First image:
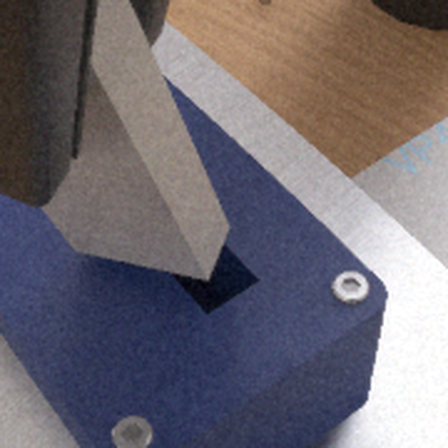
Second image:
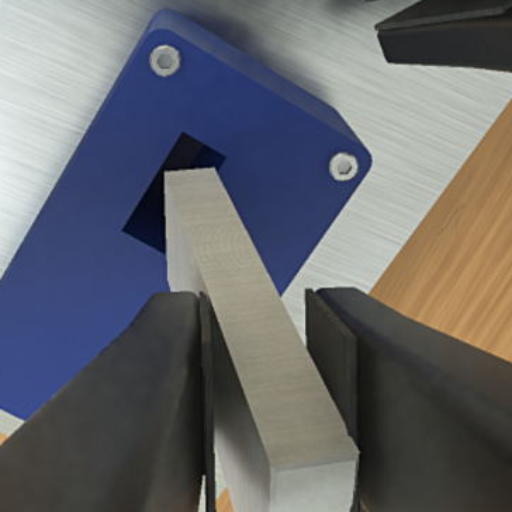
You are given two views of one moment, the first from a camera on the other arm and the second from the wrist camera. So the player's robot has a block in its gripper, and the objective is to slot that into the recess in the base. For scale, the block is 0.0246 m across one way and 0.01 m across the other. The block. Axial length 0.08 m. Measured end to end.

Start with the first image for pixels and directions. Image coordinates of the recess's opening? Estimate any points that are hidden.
(189, 249)
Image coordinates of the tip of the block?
(151, 240)
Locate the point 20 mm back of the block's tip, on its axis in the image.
(110, 173)
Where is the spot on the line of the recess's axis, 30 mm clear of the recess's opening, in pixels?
(169, 123)
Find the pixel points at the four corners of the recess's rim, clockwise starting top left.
(123, 220), (173, 190), (259, 280), (207, 314)
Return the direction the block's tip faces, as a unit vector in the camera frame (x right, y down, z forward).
[0.19, 0.30, 0.93]
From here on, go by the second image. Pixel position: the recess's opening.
(173, 194)
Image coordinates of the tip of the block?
(189, 223)
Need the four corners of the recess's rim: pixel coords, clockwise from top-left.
(182, 131), (227, 157), (164, 254), (121, 230)
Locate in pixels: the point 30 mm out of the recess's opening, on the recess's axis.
(170, 251)
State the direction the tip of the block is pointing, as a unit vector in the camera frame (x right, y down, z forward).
[-0.19, -0.41, 0.89]
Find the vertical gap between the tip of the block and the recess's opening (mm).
4.5
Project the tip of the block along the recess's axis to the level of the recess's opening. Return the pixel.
(189, 216)
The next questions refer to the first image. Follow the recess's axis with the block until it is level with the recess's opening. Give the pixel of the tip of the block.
(155, 256)
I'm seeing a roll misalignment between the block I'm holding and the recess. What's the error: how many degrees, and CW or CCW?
32° CCW
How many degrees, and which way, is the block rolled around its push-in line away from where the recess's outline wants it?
32° counterclockwise.
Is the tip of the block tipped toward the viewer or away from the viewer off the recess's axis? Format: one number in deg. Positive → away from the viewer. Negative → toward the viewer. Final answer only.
5
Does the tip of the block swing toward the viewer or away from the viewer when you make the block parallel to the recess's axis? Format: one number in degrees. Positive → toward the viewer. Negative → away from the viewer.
5
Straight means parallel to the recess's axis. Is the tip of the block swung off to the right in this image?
Yes.
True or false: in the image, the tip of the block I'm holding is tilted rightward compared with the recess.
True
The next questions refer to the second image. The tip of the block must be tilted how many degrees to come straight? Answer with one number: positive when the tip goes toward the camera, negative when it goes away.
-6°
